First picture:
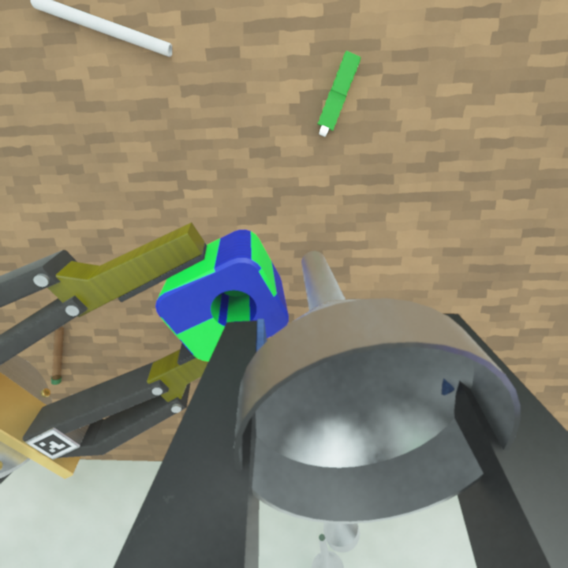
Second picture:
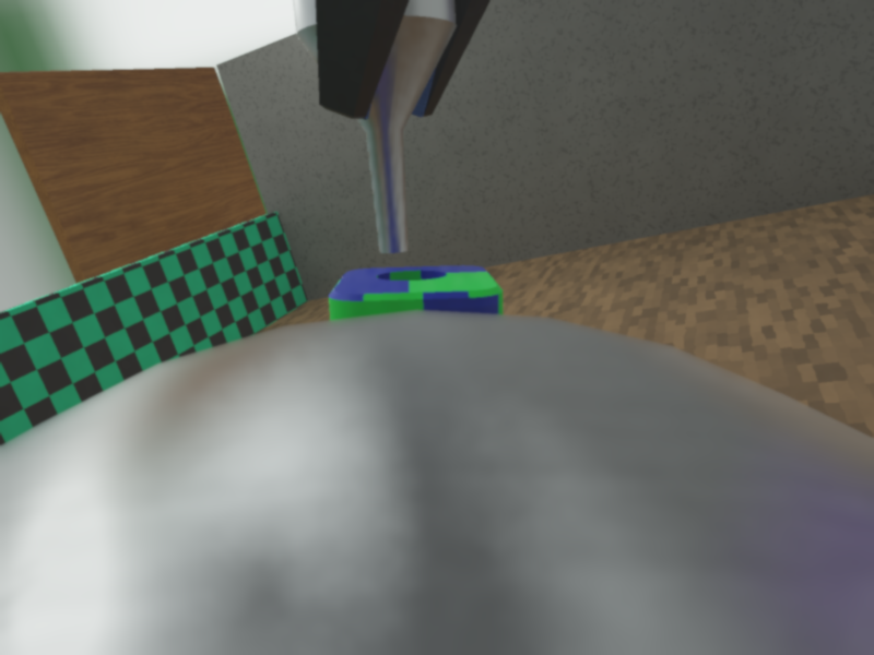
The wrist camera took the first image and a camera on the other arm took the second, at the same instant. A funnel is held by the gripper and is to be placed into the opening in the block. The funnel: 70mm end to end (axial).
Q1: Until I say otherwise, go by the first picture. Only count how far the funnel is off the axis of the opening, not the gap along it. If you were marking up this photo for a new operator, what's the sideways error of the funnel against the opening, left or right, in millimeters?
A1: Right, 31 mm
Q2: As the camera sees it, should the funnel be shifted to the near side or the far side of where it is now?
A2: the far side
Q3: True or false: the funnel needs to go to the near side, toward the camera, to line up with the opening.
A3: False
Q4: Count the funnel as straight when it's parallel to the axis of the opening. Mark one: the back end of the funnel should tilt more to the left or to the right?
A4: right
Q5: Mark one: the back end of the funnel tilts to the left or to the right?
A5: left
